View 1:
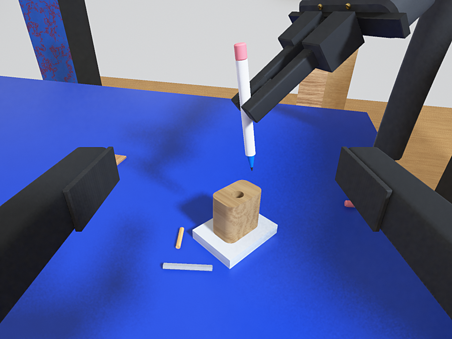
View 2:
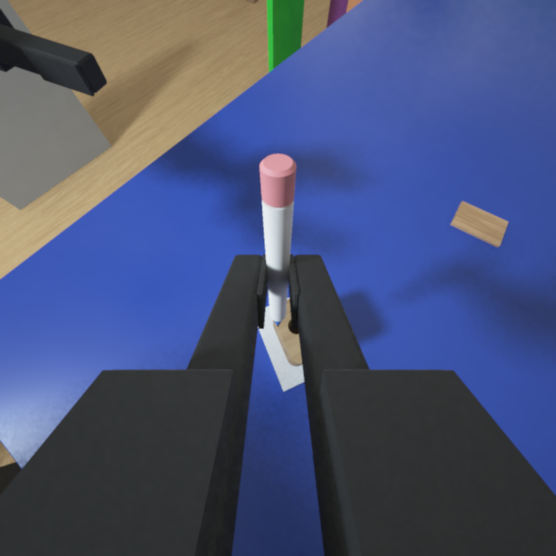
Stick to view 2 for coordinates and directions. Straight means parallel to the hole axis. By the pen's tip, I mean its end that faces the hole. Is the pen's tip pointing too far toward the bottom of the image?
Yes
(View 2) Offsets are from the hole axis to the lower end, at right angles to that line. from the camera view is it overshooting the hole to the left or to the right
to the left
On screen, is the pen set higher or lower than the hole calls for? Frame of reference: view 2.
lower
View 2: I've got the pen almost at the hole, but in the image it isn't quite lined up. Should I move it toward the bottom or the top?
top
